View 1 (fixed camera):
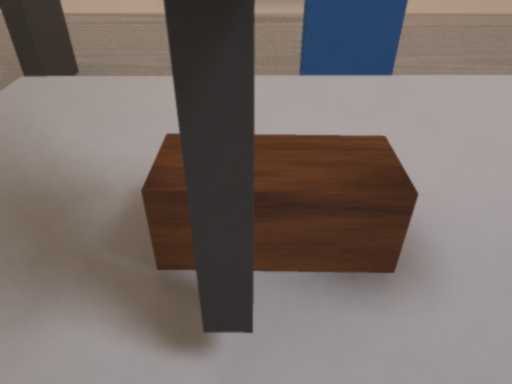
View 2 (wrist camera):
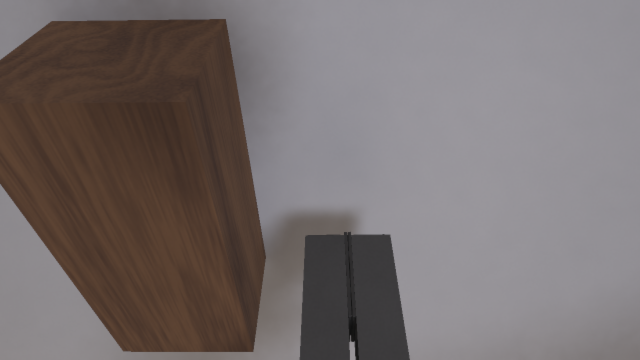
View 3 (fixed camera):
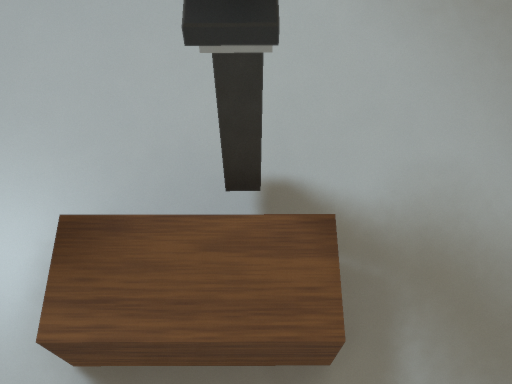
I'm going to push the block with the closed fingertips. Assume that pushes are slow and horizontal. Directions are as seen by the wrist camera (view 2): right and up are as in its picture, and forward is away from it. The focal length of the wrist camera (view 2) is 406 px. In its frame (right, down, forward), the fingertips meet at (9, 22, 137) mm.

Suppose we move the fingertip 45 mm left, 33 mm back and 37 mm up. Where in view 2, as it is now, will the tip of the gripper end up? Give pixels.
(178, 122)

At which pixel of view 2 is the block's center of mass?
(166, 210)

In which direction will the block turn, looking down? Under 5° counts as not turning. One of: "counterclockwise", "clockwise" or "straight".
counterclockwise
